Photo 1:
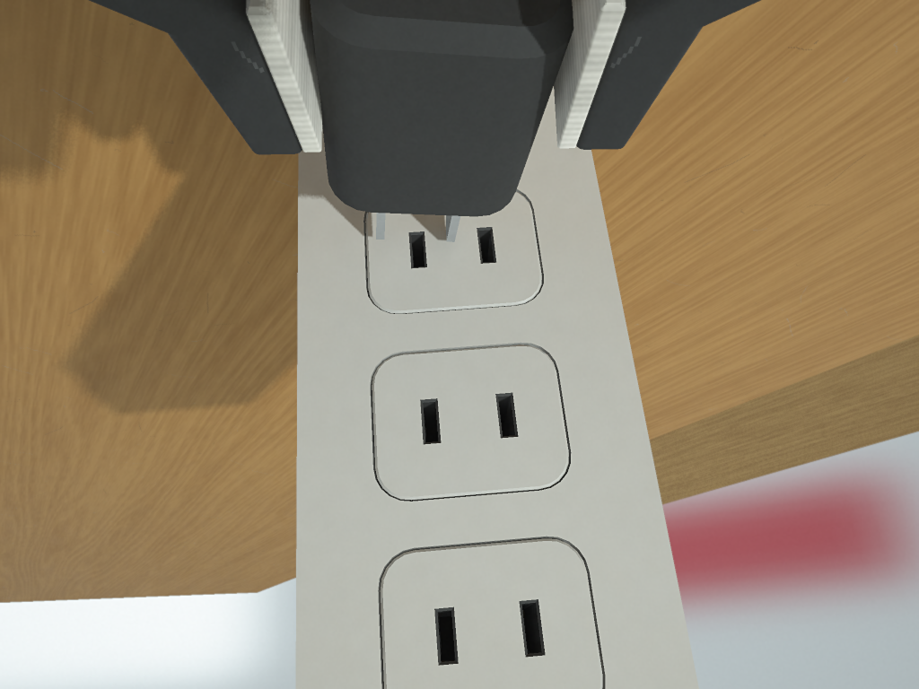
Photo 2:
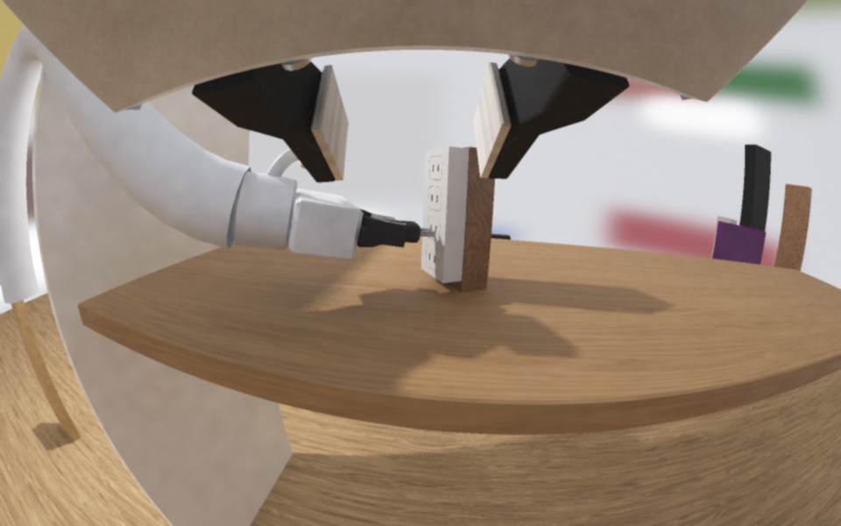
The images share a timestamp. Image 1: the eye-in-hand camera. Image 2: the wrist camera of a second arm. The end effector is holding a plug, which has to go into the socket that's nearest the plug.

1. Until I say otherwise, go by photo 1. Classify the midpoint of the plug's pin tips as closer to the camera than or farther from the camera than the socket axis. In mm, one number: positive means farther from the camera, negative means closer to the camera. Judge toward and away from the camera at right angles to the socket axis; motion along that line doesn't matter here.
+3
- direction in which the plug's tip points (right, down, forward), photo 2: [0.95, 0.02, 0.31]
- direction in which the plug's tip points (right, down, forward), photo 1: [-0.12, 0.34, 0.93]
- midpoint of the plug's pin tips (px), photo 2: [433, 232]
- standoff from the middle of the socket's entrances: 2 mm
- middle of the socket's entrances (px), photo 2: [433, 228]
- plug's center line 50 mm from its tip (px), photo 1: [440, 14]
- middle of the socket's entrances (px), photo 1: [452, 247]
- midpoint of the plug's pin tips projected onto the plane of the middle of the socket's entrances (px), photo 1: [415, 233]
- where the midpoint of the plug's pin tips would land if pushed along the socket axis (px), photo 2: [435, 232]

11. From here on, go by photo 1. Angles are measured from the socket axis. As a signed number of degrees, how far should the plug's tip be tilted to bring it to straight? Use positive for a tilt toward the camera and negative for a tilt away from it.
+4°

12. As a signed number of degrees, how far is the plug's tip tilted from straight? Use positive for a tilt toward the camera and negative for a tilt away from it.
-4°
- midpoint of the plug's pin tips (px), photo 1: [415, 226]

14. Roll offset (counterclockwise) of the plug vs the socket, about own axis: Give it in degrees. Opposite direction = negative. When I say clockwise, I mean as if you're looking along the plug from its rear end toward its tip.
-3

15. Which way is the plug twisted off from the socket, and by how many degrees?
Clockwise, 3°

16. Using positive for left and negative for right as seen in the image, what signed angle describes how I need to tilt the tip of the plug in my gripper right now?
-6°

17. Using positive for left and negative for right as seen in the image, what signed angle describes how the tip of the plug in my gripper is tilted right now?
6°
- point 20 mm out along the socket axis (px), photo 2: [416, 229]
